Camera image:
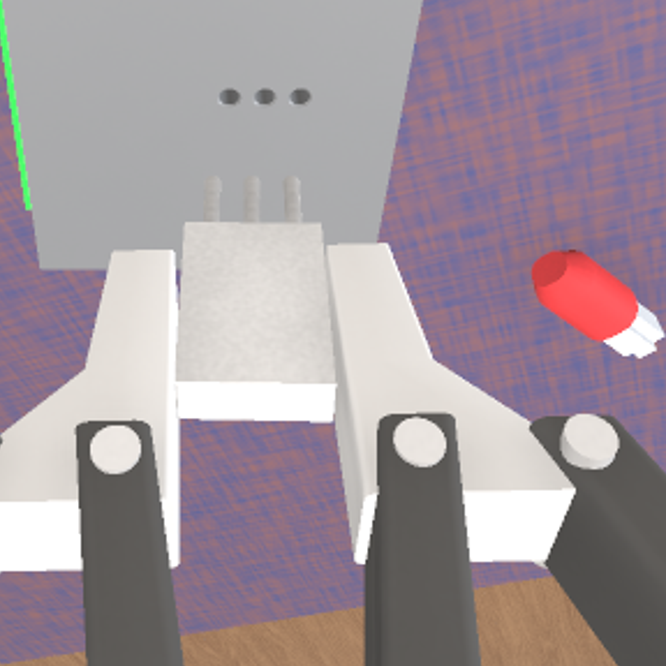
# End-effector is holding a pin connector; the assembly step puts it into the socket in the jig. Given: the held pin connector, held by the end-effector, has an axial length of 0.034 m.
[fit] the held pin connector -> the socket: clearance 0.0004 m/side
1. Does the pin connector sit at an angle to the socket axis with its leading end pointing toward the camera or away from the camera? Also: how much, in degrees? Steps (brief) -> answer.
Leading end at (251, 181)
30 mm back along its center line: (253, 370)
If it were straight, that would be at (268, 379)
The difference has a component of 9.5 px toward the camera
At about 5.57 px/mm, that's 9.5 / 5.57 = 1.7 mm
Its rear end leans asin(1.7 / 30) = 3° that way, so its leading end points away from the camera
=> 3° away

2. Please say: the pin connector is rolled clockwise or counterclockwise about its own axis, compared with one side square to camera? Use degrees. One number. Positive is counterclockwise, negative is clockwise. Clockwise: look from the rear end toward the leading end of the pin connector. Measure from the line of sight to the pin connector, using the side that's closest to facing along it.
-1

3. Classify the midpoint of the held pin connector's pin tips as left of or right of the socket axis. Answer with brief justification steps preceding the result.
Leading end at (251, 181), socket at (264, 98)
Gap along the axis ≈ 17.4 mm
Pushed straight in, it lands at (244, 96)
Its miss has a component of 19.6 px left
Scale that way ≈ 6.98 px/mm
Offset = 19.6 / 6.98 = 2.8 mm
=> Left

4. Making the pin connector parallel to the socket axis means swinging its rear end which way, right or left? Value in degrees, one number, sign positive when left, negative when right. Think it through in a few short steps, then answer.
Leading end at (251, 181)
30 mm back along its center line: (253, 370)
If it were straight, that would be at (268, 379)
The difference has a component of 13.5 px left
At about 9.47 px/mm, that's 13.5 / 9.47 = 1.4 mm
Its rear end leans asin(1.4 / 30) = 3° that way, so its leading end points right
=> -3

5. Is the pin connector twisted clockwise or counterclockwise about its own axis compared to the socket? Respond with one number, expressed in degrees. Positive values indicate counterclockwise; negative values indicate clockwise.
2

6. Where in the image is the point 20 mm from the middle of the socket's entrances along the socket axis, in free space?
(275, 197)
